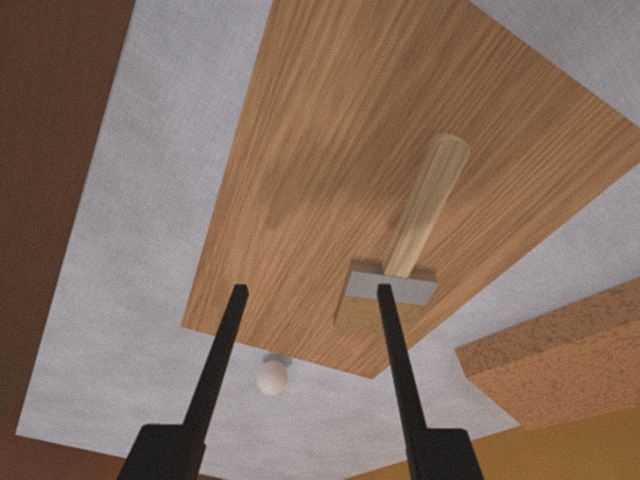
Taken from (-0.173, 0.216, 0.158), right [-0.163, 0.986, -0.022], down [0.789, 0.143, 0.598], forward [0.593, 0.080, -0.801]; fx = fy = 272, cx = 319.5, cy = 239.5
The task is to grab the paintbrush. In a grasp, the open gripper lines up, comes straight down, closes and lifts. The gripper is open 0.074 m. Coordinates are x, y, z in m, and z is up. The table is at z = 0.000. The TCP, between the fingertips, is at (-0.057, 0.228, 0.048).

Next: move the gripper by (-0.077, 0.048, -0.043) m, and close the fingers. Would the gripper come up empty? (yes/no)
no

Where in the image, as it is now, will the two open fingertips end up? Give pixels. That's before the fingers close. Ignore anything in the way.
(355, 147) and (490, 144)

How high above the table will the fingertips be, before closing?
0.005 m

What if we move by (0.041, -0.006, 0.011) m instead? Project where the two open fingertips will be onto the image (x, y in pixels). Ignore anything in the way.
(235, 344) and (351, 344)

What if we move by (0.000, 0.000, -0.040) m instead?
(261, 246) and (368, 245)
